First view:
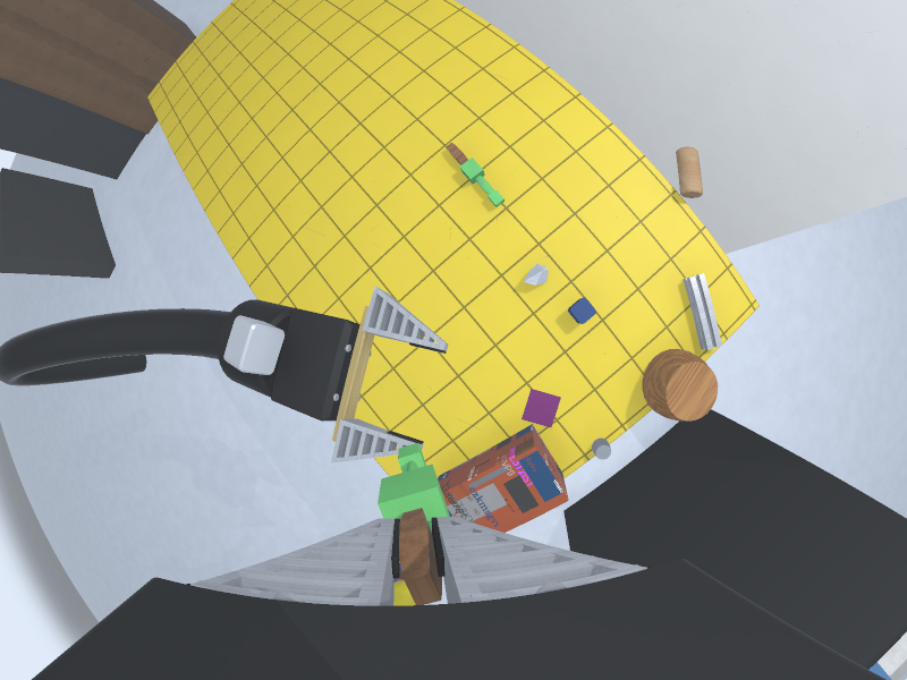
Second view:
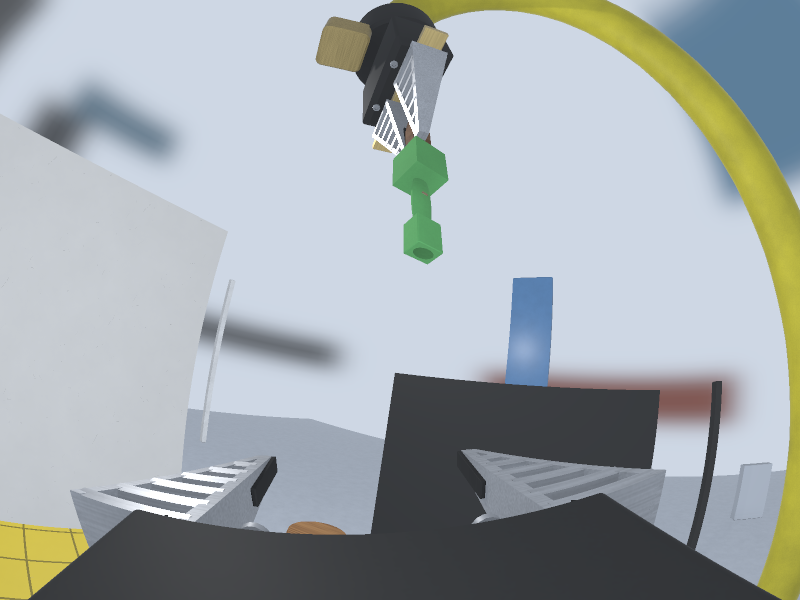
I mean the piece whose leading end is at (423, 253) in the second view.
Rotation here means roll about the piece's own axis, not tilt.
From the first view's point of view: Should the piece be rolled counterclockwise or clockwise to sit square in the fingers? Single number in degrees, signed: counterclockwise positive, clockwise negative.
-16
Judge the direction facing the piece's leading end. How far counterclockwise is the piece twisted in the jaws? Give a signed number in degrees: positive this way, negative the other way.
-16
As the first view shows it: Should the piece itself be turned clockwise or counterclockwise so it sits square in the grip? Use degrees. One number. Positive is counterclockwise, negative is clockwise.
-16
